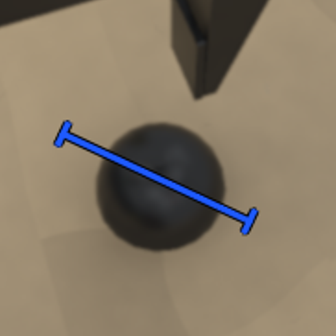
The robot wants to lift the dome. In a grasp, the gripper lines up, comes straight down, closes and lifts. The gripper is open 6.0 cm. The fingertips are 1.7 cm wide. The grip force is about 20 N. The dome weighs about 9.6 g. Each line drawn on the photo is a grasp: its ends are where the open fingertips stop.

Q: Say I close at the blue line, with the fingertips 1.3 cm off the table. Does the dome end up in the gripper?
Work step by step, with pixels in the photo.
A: Open fingertips: (62, 134) and (249, 221)
Way in: clear.
The fingers overlap it by 0.7 cm from their tips.
They meet a corner or a slope.
That's too steep for friction to hold.
Answer: No.
